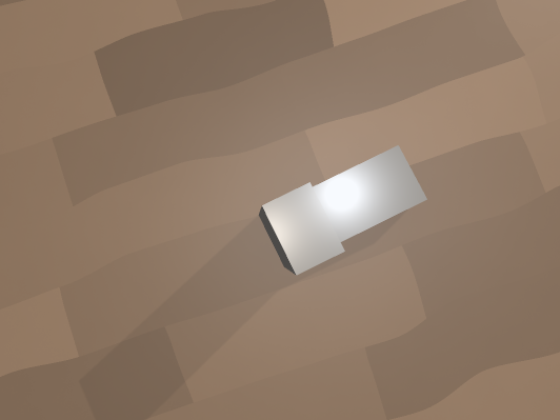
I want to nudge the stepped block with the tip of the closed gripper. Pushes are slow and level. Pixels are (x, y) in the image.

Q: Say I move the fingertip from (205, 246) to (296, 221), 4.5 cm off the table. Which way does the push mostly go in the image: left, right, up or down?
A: right

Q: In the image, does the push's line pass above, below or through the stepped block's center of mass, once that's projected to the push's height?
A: Through it

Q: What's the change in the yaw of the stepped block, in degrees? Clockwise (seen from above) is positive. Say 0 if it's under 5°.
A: 0
